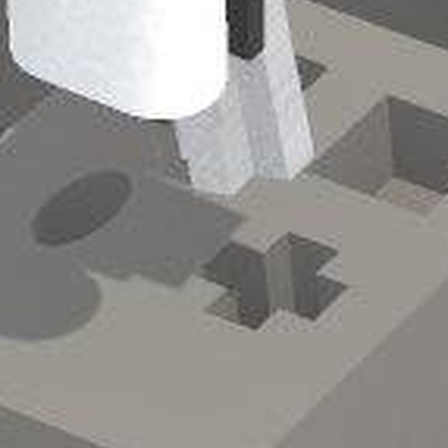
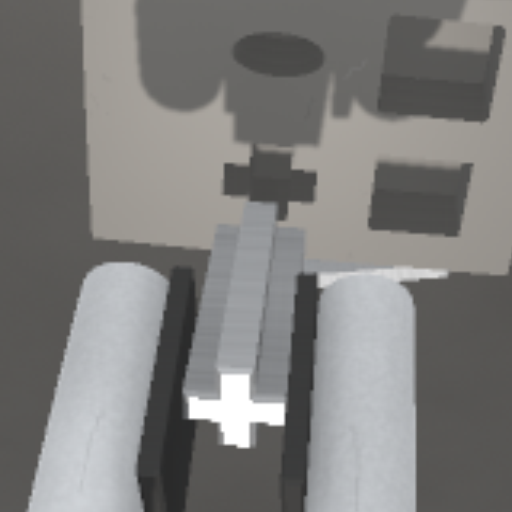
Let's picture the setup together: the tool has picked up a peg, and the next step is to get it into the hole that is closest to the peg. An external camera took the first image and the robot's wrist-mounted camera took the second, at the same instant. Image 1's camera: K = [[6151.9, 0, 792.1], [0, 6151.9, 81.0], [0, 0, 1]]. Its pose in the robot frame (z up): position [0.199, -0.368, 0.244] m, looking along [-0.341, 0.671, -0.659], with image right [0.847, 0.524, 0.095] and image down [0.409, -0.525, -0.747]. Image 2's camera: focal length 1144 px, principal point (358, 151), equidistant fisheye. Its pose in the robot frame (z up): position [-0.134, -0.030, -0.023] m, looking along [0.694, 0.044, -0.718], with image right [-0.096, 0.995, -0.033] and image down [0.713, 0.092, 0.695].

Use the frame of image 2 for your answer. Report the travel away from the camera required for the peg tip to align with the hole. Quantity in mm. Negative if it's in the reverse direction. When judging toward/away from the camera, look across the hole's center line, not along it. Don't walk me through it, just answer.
1.2

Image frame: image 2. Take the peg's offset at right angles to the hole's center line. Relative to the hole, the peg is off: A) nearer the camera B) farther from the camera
A

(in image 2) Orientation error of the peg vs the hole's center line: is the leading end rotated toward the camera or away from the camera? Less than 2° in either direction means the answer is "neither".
Away

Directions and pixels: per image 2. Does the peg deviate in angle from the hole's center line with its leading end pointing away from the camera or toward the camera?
Away

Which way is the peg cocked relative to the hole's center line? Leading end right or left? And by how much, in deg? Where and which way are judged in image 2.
Right, 1°

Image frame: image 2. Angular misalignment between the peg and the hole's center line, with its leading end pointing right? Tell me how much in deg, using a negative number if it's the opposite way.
1

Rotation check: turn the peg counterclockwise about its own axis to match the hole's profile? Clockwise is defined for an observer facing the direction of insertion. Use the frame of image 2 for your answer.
No

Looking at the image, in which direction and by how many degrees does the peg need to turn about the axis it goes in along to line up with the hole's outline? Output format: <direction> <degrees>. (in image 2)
clockwise 3

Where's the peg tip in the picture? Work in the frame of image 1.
(248, 161)

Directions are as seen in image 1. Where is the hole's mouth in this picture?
(271, 280)

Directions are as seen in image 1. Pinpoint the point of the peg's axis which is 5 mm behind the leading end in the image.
(239, 115)

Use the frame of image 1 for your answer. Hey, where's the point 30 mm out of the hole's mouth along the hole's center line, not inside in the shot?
(245, 9)

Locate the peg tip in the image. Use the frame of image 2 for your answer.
(261, 236)

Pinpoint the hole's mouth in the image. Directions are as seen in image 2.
(269, 183)

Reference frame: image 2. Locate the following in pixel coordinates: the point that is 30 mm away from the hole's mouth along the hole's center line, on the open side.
(249, 336)

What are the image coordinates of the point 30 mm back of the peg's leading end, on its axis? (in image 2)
(238, 390)

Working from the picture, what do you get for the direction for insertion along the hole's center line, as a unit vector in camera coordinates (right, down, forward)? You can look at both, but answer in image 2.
[0.02, -0.59, 0.81]

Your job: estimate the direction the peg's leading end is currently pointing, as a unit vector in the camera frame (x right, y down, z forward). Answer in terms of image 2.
[0.01, -0.49, 0.87]

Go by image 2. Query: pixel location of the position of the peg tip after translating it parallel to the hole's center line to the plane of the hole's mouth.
(269, 176)

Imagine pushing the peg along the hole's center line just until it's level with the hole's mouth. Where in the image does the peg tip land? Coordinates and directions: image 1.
(260, 276)
